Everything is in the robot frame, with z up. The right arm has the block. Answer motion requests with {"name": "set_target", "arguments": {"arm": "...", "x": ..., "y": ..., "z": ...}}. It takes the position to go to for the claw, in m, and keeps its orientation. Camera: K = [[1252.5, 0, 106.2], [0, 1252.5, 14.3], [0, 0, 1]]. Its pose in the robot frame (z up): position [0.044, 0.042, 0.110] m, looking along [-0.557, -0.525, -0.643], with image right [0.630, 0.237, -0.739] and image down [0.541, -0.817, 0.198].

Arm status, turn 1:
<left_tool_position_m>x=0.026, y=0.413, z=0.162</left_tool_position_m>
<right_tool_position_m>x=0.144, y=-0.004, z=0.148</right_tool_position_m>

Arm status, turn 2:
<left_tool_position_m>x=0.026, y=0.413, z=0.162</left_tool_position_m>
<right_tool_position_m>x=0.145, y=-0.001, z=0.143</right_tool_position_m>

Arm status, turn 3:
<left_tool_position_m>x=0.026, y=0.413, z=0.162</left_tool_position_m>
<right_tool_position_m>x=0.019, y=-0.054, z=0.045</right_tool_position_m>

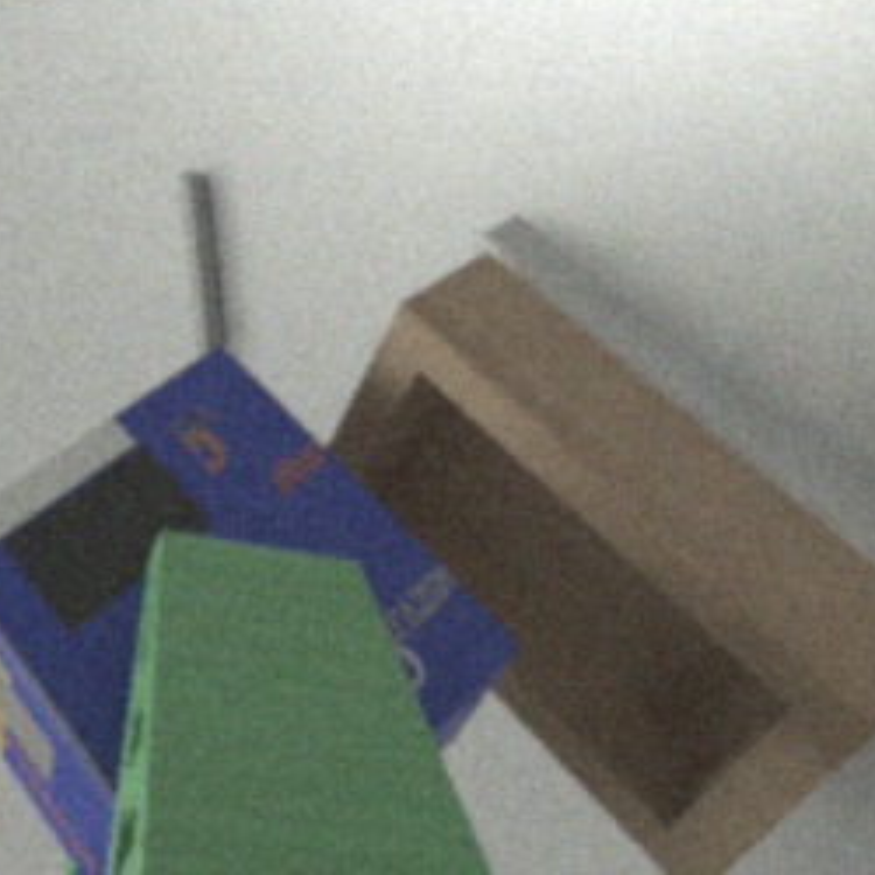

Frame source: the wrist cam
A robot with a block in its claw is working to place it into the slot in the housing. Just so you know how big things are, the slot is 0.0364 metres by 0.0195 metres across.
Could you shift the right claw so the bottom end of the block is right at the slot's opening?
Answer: {"name": "set_target", "arguments": {"arm": "right", "x": 0.034, "y": -0.051, "z": 0.036}}
